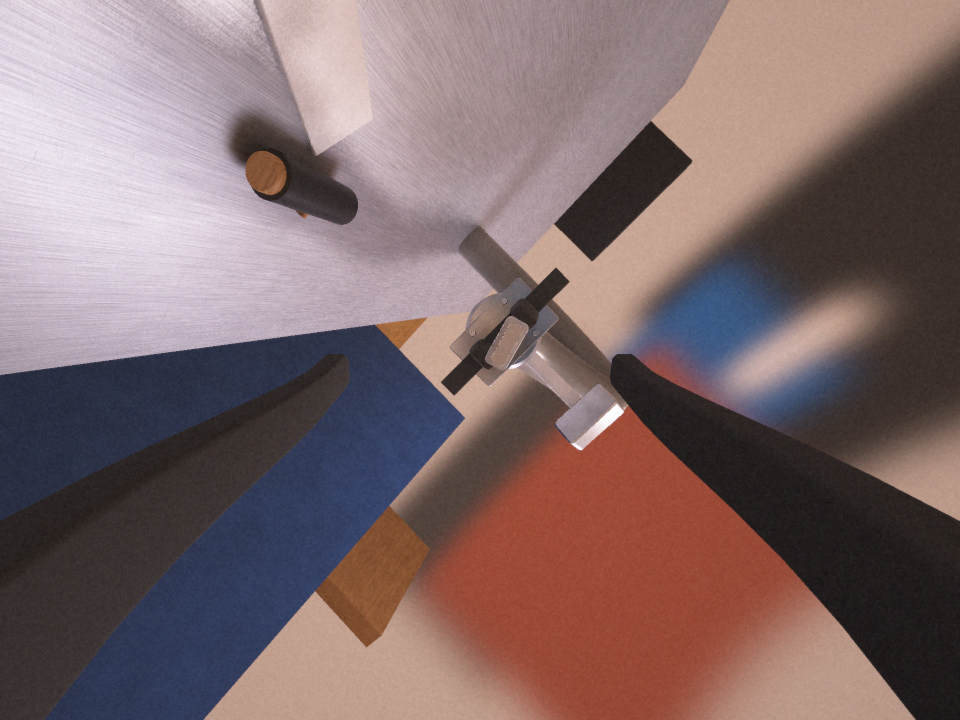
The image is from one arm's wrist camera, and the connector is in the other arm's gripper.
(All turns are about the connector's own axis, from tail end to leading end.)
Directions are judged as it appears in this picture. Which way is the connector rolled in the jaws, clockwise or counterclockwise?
Counterclockwise
